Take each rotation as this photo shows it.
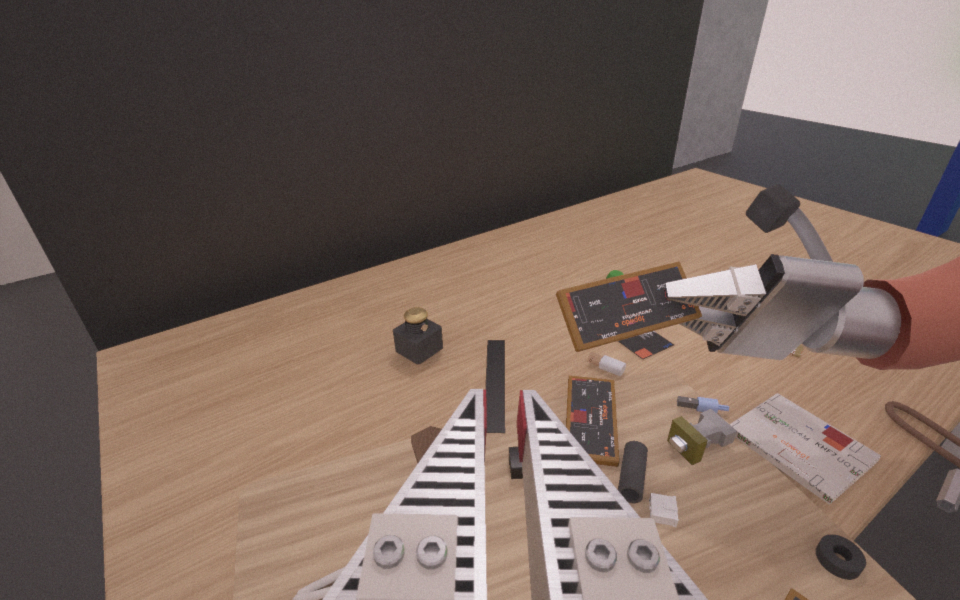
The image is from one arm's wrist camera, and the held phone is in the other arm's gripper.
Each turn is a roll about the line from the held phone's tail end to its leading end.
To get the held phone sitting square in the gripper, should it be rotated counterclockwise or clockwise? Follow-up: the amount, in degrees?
counterclockwise, 20°
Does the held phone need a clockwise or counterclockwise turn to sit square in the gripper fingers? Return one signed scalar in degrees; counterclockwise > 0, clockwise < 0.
20
